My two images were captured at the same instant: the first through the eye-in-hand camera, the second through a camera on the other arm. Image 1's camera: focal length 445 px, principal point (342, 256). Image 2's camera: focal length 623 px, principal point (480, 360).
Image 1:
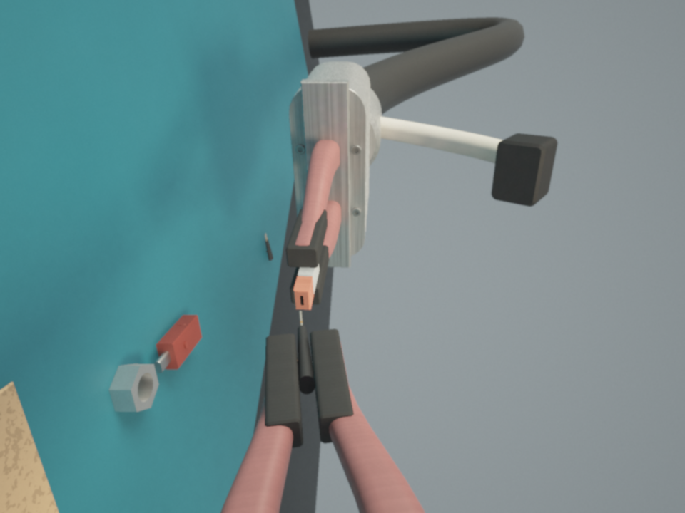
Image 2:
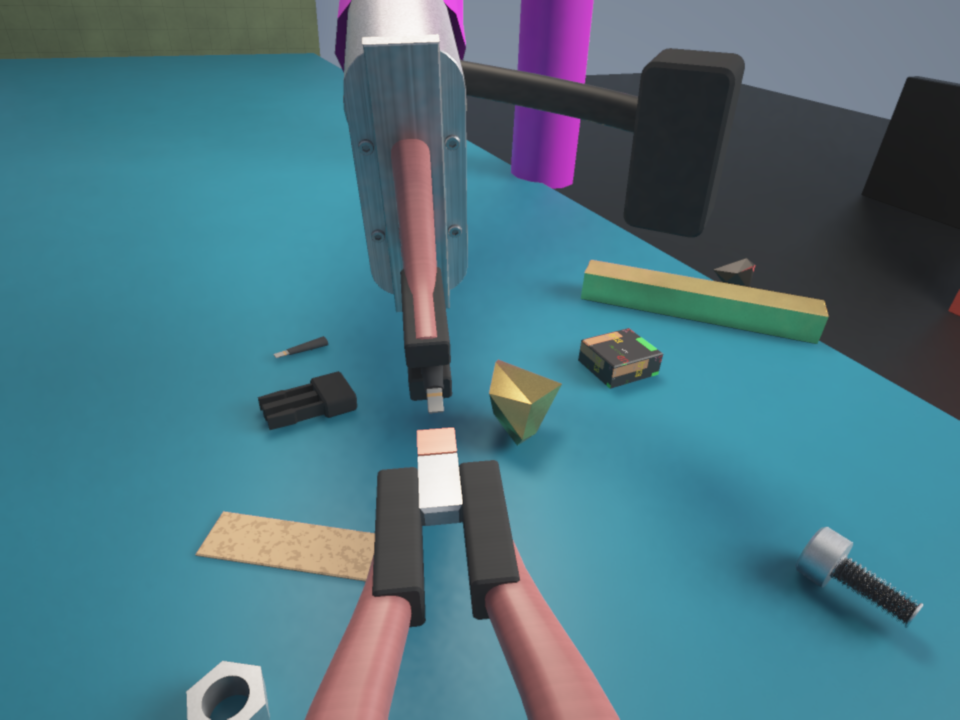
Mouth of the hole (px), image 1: (301, 300)
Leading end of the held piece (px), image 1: (300, 315)
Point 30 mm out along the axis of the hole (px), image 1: (284, 369)
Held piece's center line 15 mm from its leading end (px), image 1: (303, 349)
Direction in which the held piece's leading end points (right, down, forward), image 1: [-0.14, -0.55, 0.82]
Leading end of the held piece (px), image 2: (436, 412)
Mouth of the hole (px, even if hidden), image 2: (436, 436)
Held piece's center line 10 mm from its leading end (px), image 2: (433, 380)
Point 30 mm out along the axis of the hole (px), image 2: (431, 362)
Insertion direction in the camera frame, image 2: [0.10, 0.55, -0.83]
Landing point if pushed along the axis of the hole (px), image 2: (437, 433)
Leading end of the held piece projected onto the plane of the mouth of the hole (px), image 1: (304, 299)
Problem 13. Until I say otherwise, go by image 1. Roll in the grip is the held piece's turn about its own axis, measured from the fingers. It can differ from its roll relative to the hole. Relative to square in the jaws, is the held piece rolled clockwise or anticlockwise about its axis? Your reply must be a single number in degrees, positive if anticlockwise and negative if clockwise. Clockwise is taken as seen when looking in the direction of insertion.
0
